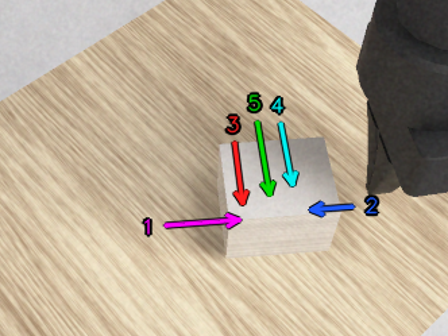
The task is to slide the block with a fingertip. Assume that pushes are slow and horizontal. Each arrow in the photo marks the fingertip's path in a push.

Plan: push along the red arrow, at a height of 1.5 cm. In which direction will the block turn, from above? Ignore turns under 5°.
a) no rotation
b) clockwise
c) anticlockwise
c
